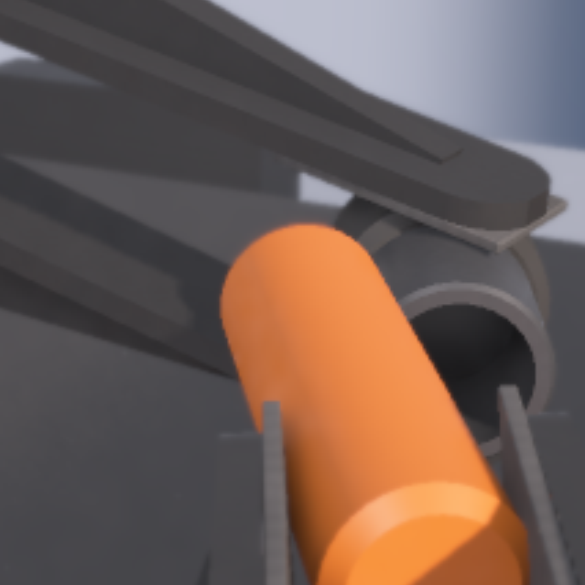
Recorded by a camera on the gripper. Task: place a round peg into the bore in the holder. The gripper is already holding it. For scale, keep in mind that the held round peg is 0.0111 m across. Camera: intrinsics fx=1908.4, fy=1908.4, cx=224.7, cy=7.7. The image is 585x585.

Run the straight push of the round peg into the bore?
Not yet. Swing the round peg's tail end 8 degrees to the left, pivoting on its tip. Shift the round peg 10 mm to the right and 11 mm further from the camera. Then push it straight in.

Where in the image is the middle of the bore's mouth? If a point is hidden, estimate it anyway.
[457, 376]

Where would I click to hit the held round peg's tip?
[299, 296]

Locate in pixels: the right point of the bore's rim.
[535, 364]

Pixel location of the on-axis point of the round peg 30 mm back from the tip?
[395, 511]

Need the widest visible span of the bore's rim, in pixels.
156 px

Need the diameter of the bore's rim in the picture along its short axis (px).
143 px

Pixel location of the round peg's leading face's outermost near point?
[289, 236]

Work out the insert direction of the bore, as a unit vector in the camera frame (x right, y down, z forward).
[0.01, -0.24, 0.97]

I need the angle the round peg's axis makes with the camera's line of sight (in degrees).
24 degrees

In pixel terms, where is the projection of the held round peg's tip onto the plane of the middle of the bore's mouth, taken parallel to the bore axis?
[297, 259]

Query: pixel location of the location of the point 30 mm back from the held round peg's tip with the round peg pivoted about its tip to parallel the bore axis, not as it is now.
[313, 518]

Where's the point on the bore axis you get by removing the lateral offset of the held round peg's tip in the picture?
[468, 419]
